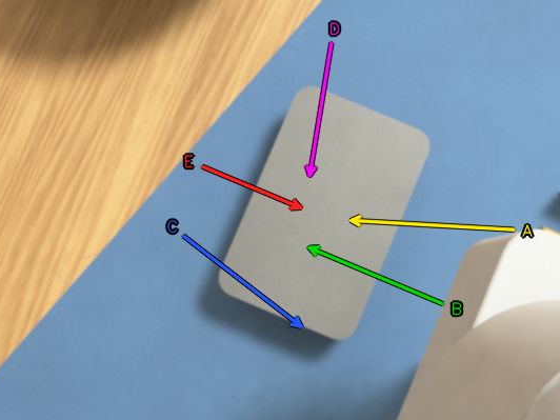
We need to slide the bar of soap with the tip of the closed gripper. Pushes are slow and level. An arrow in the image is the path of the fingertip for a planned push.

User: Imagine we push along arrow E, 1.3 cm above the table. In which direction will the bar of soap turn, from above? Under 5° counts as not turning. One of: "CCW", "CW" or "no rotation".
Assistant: no rotation

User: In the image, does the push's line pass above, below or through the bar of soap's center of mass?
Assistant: Through it

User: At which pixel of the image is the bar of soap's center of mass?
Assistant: (324, 213)

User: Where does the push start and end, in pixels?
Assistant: From (203, 166) to (300, 207)
